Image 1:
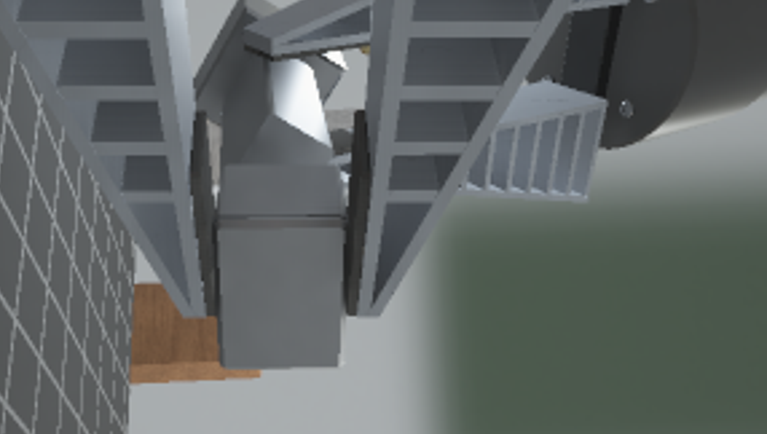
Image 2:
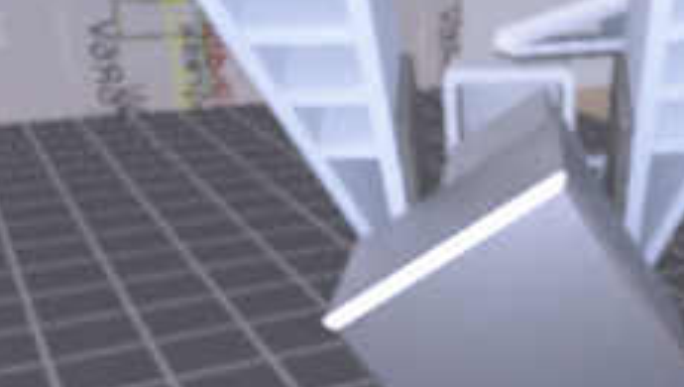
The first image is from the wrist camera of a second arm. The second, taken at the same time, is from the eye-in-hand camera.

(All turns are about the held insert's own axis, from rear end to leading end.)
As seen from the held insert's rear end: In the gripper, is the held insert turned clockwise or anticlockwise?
anticlockwise
